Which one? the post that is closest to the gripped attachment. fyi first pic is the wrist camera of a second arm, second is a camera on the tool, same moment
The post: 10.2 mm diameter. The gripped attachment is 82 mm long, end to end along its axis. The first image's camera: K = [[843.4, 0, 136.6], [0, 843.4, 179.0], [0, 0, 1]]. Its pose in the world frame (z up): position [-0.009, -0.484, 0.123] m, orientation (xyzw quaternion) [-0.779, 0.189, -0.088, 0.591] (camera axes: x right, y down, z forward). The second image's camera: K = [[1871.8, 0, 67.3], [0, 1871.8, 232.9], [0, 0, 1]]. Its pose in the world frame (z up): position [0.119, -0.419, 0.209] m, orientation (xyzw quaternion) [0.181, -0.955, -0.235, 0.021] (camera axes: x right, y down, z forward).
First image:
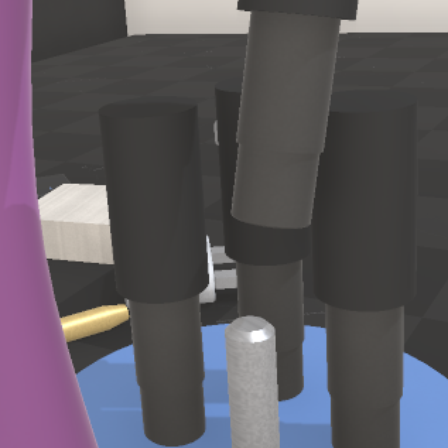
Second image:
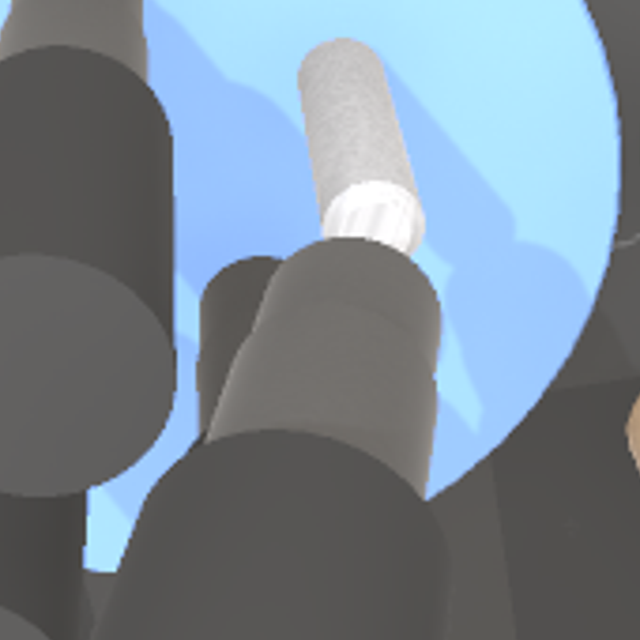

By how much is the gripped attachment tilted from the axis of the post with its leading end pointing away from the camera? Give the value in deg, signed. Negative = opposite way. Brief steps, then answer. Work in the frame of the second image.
Leading end at (351, 316)
30 mm back along its center line: (307, 497)
If it were straight, that would be at (388, 520)
The difference has a component of 32.0 px nearer to the camera
At about 11.26 px/mm, that's 32.0 / 11.26 = 2.8 mm
Its rear end leans asin(2.8 / 30) = 5° that way, so its leading end points further from the camera
=> 5
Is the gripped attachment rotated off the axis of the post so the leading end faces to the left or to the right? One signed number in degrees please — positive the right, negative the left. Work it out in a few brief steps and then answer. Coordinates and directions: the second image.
Leading end at (351, 316)
30 mm back along its center line: (307, 497)
If it were straight, that would be at (388, 520)
The difference has a component of 74.8 px to the left
At about 13.78 px/mm, that's 74.8 / 13.78 = 5.4 mm
Its rear end leans asin(5.4 / 30) = 10° that way, so its leading end points to the right
=> 10
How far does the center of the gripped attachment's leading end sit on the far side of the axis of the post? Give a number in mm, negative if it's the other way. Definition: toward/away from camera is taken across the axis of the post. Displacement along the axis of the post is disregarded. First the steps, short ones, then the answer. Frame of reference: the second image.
The second image: leading end at (351, 316), post at (375, 234)
The first image: leading end at (270, 219), post at (249, 323)
Let g be the gap along the axis, d the offset away from the second image's camera, and s the offset to the right in the second image
s ≈ -3.6 mm
In the second image it looks 6.6 mm out along the axis: 0.47 g + 0.88 d + 0.02 s = 6.6
In the first image it looks 20.1 mm out along the axis: 0.89 g + 0.2 d - 0.41 s = 20.1
Solving: g = 21.8 mm, d = -4.1 mm
=> -4.1
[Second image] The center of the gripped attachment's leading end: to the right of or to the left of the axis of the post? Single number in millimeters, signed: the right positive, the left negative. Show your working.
Leading end at (351, 316), post at (375, 234)
Gap along the axis ≈ 21.8 mm
Pushed straight on, it lands at (331, 205)
Its miss has a component of 36.7 px to the left
Scale that way ≈ 10.32 px/mm
Offset = 36.7 / 10.32 = 3.6 mm
=> -3.6
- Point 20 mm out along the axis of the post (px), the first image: (244, 231)
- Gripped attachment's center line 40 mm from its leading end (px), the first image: (295, 12)
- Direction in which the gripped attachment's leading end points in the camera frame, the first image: [-0.09, 0.98, 0.18]
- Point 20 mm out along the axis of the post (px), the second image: (397, 338)
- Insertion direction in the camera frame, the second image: [0.05, -0.46, 0.89]
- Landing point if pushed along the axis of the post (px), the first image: (274, 319)
